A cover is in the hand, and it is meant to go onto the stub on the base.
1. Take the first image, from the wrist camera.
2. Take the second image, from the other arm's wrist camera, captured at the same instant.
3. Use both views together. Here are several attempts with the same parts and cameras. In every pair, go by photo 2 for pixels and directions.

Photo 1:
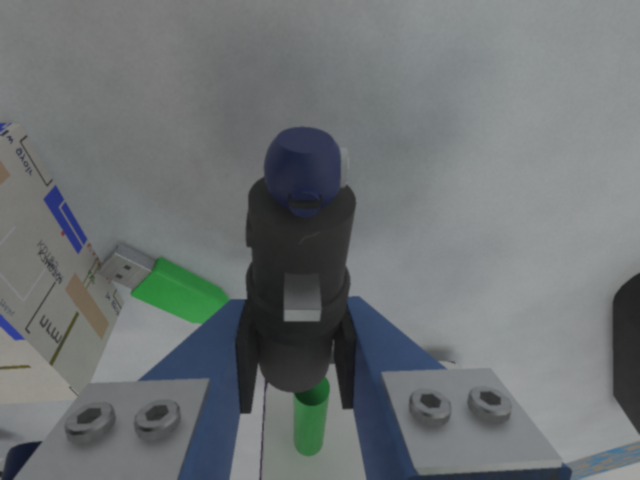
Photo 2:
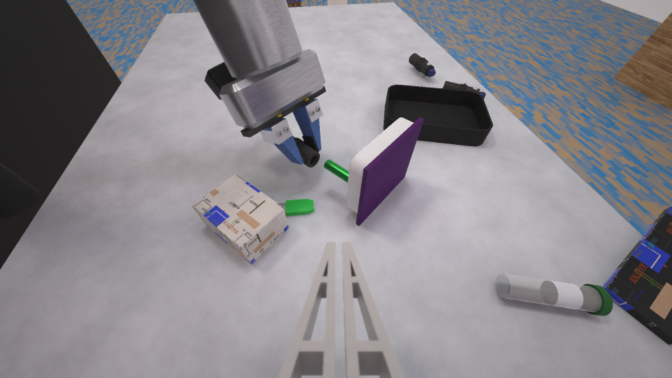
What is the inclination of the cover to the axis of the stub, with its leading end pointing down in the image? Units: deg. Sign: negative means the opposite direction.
+1
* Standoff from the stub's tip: 14 mm

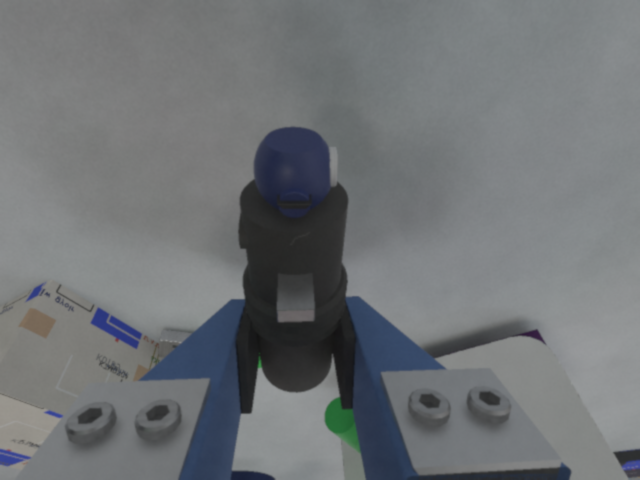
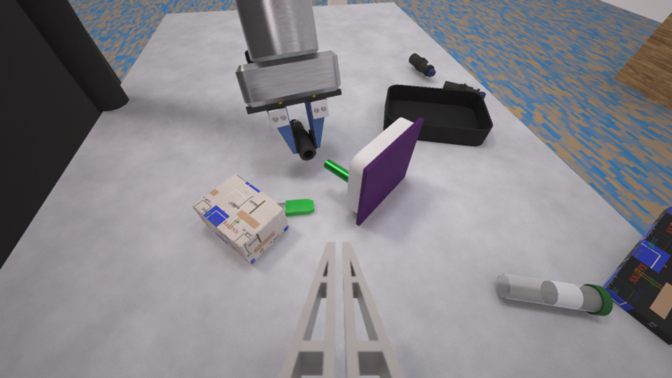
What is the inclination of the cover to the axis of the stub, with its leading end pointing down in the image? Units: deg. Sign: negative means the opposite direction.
+22
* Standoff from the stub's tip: 28 mm

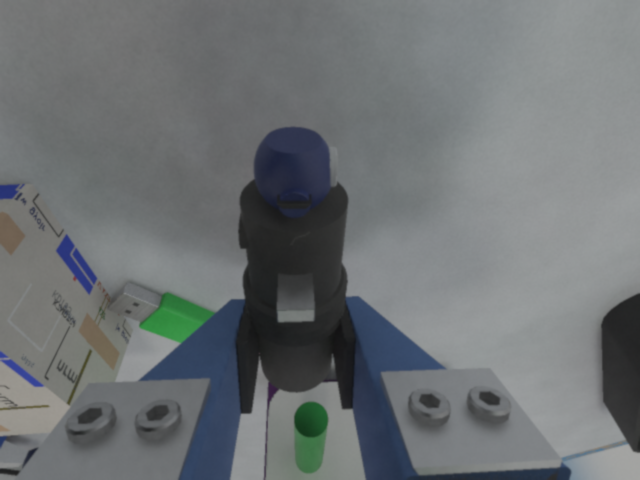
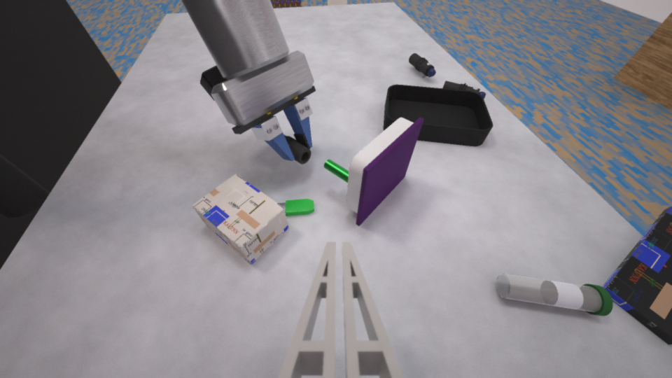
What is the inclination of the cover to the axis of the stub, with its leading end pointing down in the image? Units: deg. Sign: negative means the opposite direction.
-1
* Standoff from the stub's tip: 28 mm
